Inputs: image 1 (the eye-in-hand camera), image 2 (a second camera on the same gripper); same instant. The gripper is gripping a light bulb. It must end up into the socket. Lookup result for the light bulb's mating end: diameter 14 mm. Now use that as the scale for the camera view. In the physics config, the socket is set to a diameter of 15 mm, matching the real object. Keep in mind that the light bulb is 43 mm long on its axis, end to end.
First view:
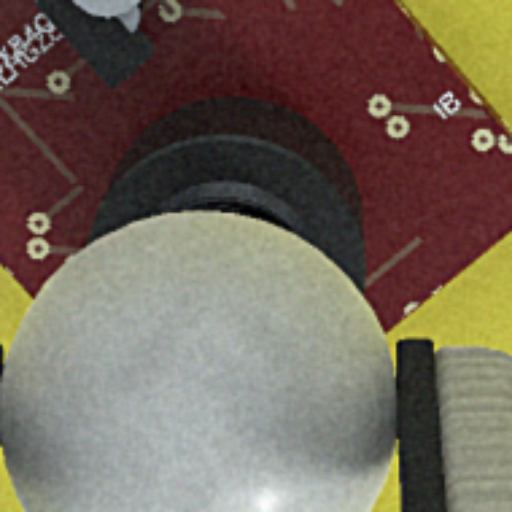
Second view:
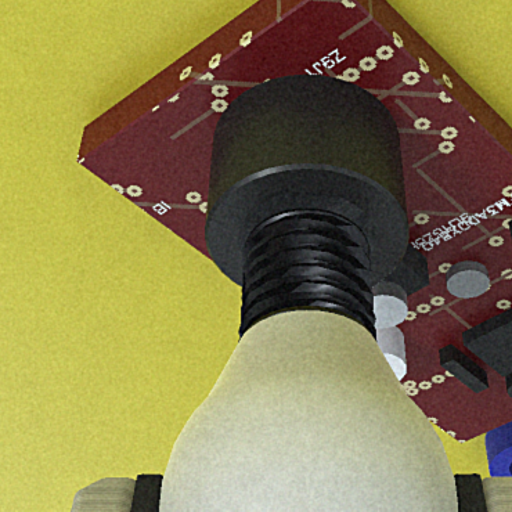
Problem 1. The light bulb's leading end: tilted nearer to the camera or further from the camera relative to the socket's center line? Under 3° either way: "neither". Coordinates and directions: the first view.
neither

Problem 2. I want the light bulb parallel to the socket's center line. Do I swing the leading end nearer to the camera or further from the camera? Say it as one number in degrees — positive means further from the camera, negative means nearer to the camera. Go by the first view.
0
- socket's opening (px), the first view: (225, 273)
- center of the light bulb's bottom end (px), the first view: (224, 277)
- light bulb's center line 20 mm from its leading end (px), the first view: (209, 360)
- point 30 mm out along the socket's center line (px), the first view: (201, 403)
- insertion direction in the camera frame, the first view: [-0.02, -0.24, 0.97]
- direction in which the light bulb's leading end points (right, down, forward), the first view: [-0.02, -0.24, 0.97]
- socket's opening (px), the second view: (306, 240)
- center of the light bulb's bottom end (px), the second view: (306, 248)
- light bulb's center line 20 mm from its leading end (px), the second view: (307, 408)
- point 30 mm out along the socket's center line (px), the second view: (308, 494)
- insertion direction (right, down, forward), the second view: [0.01, -0.64, 0.77]
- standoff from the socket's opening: 0.1 cm
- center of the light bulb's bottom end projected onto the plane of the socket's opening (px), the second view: (306, 240)
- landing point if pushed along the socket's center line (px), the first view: (225, 273)
